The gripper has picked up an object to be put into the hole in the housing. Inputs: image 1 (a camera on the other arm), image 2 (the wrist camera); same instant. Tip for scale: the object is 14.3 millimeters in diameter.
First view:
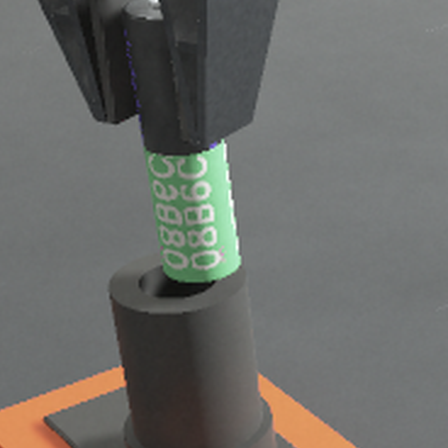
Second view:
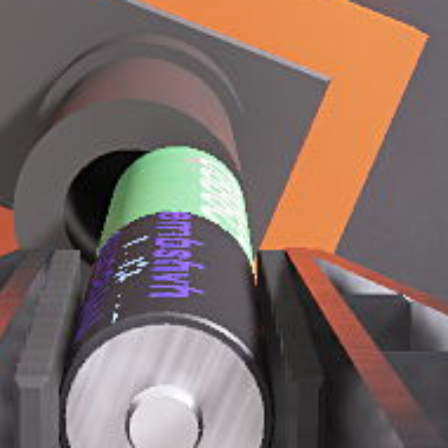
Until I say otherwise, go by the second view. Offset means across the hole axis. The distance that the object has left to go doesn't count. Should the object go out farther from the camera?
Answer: Yes
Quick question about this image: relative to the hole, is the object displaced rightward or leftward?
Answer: It's displaced rightward.
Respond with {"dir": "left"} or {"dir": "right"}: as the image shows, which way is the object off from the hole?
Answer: {"dir": "right"}
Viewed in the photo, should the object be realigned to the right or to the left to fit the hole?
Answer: Left
